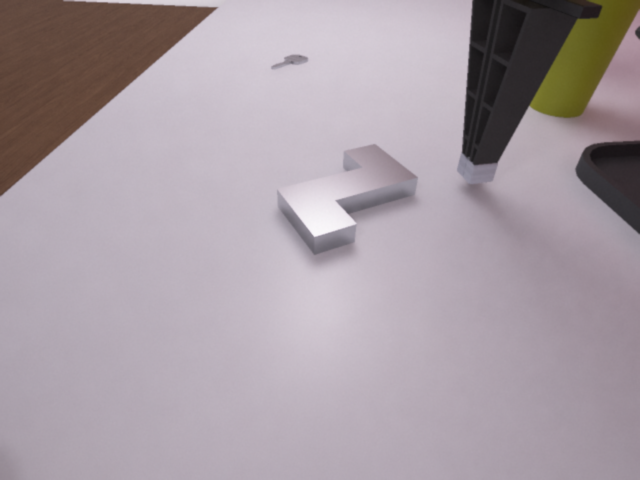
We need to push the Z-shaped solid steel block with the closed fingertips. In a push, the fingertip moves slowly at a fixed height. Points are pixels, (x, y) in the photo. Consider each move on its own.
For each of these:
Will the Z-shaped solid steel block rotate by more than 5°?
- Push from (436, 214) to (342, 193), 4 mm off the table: Yes.
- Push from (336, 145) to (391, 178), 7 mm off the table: Yes.
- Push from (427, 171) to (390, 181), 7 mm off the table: No.
